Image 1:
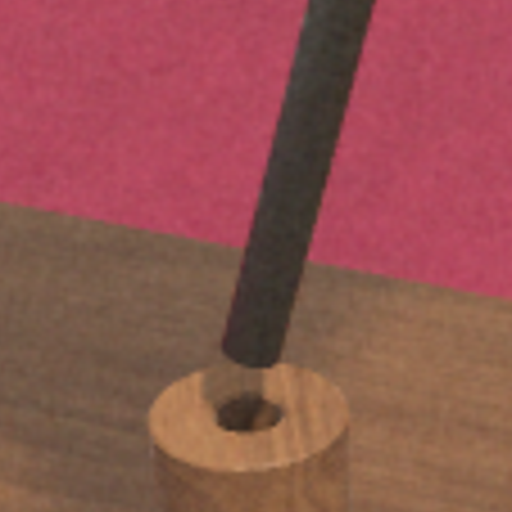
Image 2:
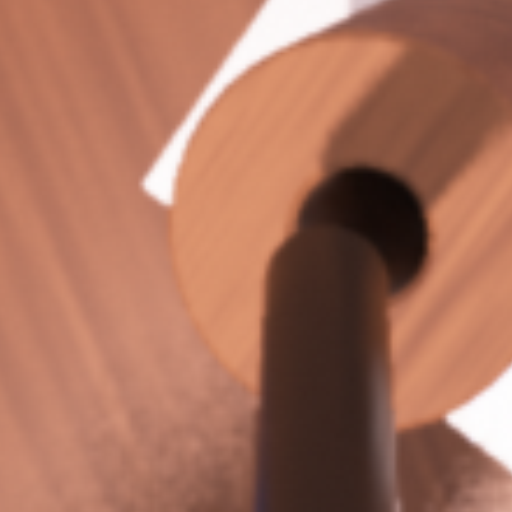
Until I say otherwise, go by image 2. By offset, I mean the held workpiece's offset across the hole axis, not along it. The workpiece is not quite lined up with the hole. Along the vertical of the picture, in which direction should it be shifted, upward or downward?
Upward
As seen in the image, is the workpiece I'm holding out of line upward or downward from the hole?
downward
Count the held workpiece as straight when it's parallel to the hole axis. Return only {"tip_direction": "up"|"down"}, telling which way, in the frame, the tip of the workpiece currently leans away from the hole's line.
{"tip_direction": "up"}
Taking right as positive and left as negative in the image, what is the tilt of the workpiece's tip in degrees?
-13°
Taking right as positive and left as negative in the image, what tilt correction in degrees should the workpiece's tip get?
13°
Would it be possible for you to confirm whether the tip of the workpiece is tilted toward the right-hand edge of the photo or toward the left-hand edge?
It is tilted toward the left-hand edge.
